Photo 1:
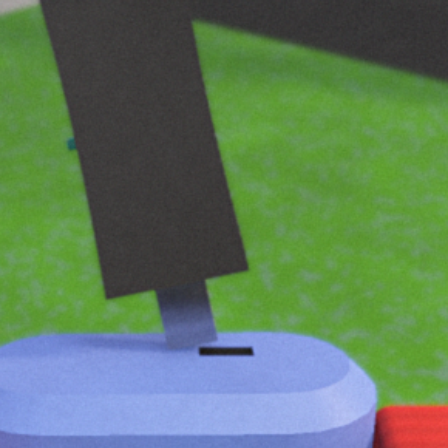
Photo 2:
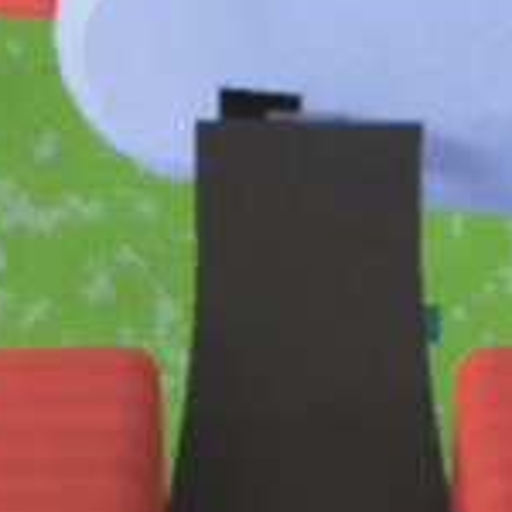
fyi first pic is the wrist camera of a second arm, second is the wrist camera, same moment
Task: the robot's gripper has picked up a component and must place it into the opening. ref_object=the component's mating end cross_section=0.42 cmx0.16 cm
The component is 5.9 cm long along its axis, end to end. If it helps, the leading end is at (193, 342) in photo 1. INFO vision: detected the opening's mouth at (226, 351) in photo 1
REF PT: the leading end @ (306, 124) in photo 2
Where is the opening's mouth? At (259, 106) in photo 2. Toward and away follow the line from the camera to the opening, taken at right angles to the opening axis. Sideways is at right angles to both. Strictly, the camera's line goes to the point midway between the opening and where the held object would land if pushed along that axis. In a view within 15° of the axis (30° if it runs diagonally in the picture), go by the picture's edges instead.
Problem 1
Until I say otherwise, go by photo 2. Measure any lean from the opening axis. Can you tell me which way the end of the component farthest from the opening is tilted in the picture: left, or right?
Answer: Right
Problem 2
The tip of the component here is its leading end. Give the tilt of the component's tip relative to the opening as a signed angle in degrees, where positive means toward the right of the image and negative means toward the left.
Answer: -12°
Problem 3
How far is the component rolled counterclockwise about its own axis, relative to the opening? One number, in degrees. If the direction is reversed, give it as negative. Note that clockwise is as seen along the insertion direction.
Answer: -1
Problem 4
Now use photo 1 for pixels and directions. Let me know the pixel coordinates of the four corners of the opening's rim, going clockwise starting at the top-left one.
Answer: (198, 346), (252, 346), (254, 355), (199, 356)
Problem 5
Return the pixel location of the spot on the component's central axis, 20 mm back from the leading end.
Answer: (139, 98)
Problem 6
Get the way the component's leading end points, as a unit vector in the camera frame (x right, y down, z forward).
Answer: [0.22, 0.91, 0.35]
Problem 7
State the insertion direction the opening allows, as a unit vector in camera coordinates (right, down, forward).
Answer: [0.02, 0.91, 0.42]
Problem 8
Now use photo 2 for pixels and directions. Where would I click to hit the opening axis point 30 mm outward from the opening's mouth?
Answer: (95, 424)
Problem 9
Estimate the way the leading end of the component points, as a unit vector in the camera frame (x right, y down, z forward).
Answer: [0.02, -0.55, 0.83]
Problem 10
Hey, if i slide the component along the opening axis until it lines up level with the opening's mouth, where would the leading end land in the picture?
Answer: (309, 119)
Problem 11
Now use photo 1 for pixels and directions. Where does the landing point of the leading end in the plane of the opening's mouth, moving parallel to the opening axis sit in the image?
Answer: (193, 349)
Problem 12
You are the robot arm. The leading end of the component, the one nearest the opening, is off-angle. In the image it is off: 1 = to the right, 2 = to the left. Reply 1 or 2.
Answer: 1
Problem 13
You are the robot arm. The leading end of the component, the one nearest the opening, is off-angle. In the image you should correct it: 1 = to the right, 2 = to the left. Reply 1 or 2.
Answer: 2
